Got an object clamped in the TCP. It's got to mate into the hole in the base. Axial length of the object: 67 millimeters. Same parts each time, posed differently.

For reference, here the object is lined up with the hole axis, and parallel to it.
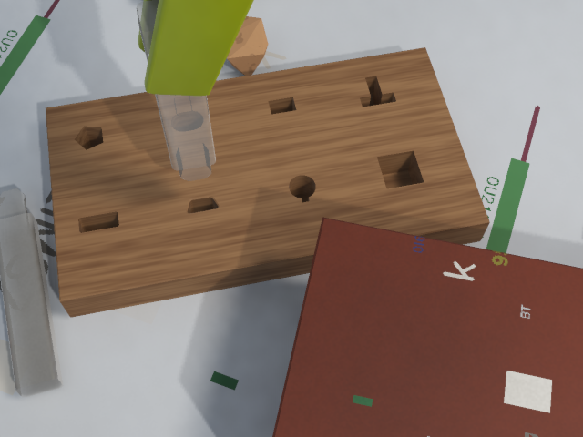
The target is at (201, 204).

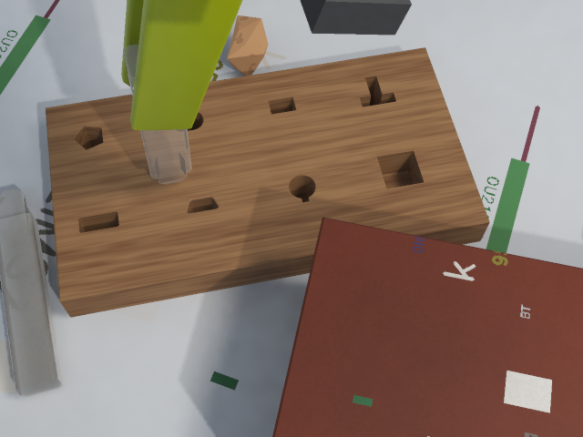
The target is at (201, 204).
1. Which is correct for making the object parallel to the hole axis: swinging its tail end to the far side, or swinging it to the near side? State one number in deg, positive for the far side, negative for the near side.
6.9
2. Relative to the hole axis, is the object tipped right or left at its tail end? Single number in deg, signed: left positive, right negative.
-1.8
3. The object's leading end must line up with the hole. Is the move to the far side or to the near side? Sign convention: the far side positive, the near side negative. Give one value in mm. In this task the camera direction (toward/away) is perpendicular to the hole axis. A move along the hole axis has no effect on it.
-9.6
